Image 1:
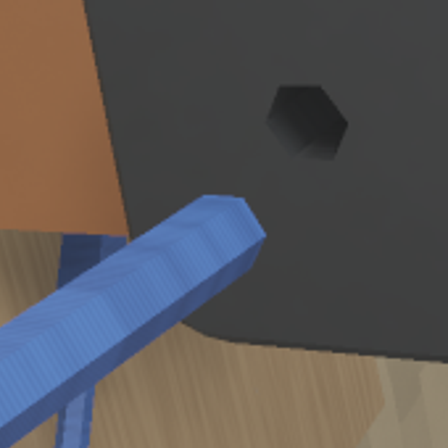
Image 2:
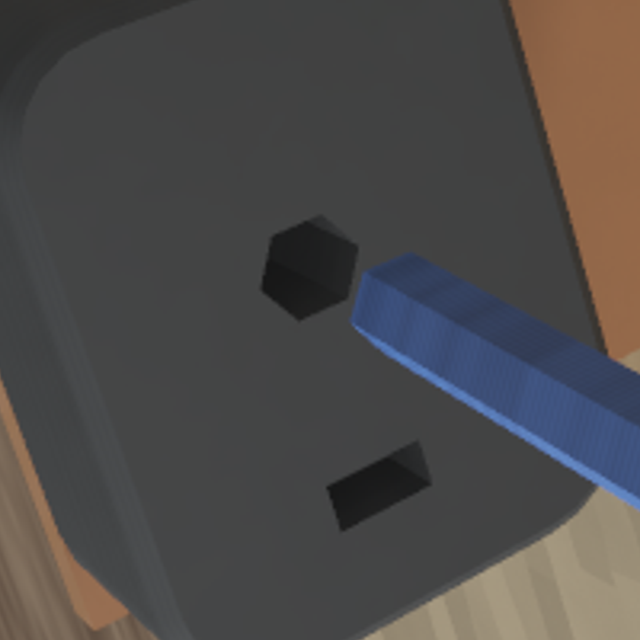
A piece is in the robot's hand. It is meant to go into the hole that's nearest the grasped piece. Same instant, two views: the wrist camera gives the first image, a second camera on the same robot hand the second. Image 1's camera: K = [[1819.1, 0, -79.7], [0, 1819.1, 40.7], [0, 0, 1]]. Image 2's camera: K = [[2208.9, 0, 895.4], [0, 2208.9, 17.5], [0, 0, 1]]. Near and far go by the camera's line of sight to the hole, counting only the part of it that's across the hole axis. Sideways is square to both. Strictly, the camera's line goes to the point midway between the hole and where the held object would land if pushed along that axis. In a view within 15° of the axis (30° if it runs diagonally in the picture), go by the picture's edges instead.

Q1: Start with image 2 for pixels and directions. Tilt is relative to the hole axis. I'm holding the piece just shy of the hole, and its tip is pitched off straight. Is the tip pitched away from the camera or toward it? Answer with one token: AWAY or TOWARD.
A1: TOWARD
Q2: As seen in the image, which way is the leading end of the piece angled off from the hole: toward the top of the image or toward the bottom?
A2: top
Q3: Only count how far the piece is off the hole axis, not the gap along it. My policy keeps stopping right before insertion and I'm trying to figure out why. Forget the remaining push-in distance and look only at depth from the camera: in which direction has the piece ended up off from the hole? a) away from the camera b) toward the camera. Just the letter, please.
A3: b
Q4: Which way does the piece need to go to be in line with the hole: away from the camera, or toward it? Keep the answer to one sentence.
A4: It needs to go away from the camera.
